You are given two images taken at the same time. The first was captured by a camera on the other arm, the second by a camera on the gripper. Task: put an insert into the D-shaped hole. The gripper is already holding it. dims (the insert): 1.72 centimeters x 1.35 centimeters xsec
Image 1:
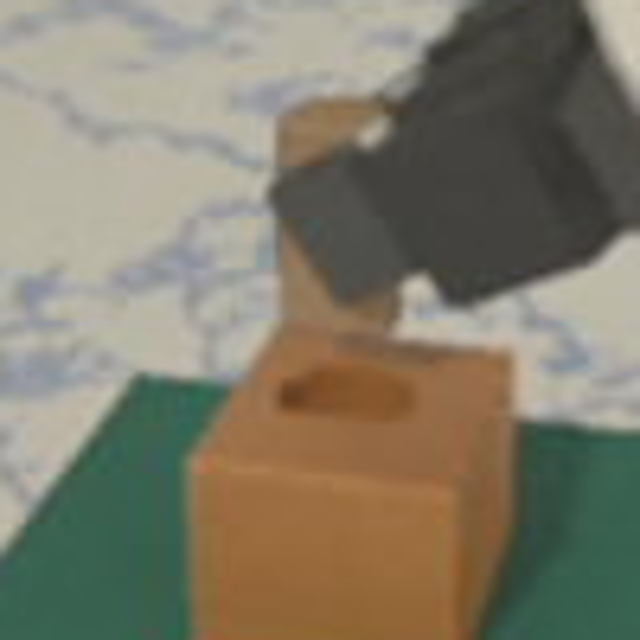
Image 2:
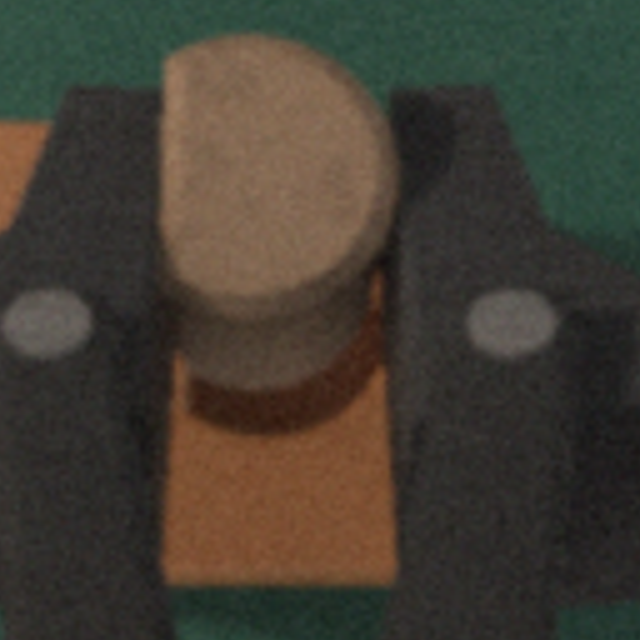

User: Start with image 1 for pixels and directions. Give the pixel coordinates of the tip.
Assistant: [340, 323]
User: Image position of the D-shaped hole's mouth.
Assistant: [346, 394]
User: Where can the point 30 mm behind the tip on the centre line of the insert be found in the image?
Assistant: [340, 120]
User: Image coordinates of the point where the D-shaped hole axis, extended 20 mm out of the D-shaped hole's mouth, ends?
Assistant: [346, 266]
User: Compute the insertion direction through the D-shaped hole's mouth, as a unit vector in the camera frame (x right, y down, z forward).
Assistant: [-0.06, 0.89, 0.45]
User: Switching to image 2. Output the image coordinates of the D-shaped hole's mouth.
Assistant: [267, 315]
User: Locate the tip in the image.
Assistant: [254, 277]
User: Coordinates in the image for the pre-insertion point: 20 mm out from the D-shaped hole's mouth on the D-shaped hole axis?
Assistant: [265, 262]
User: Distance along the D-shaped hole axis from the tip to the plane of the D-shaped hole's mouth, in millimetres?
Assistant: 12 mm
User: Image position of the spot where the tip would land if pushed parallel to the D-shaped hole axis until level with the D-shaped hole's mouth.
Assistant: [256, 307]
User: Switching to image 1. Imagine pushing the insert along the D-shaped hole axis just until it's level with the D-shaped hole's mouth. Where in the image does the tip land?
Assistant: [340, 397]
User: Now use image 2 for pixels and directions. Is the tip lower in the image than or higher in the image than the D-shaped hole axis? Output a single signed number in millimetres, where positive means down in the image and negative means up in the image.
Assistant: -1
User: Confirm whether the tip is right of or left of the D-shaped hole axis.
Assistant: left
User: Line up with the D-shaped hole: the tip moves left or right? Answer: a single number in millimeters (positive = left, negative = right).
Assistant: -1
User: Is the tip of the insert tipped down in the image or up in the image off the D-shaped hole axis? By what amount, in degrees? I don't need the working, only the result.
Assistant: 0°
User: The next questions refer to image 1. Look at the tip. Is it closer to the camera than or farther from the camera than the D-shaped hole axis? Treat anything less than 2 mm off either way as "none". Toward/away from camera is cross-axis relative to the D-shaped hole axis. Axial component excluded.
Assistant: none
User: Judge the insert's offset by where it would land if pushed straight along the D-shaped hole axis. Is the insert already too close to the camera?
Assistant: Yes
